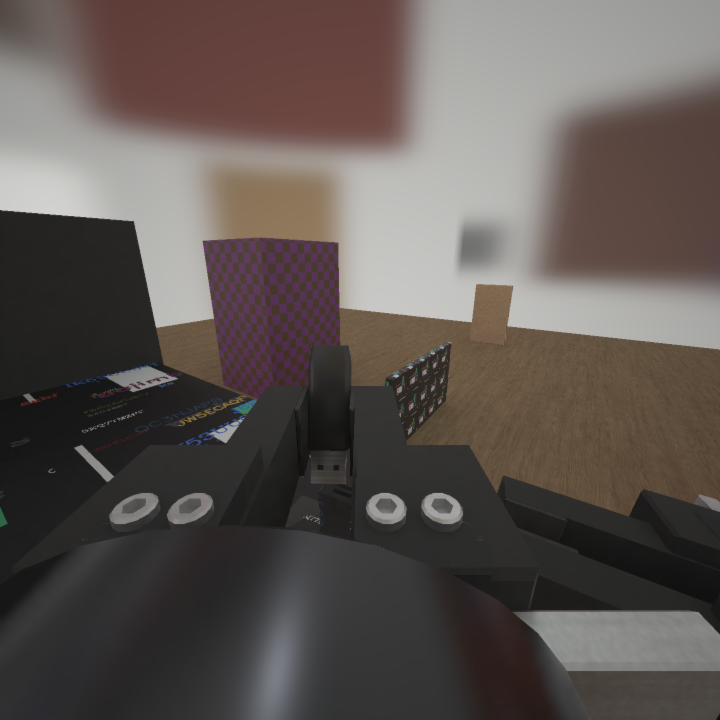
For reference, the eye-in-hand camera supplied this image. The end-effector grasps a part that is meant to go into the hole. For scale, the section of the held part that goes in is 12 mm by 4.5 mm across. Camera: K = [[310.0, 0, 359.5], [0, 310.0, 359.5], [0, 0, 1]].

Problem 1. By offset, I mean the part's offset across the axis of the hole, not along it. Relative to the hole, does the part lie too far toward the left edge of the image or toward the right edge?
It lies too far toward the left edge.
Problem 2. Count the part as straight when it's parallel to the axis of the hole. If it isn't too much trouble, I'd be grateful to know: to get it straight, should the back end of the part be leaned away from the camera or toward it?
Toward
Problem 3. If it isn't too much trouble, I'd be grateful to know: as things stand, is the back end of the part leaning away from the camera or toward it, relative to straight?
Away
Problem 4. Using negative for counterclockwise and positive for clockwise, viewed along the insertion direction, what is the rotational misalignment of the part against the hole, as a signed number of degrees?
-26°
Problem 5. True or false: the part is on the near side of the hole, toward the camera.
True
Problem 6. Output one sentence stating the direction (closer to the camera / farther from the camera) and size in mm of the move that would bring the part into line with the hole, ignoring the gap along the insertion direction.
Move it 8 mm farther from the camera.
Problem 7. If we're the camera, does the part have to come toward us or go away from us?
away from us
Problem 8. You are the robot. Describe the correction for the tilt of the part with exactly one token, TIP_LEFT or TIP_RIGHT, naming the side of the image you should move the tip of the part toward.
TIP_RIGHT
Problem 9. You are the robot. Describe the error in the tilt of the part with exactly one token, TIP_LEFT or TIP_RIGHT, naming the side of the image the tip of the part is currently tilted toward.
TIP_LEFT
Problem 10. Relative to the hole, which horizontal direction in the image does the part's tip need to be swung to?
Right
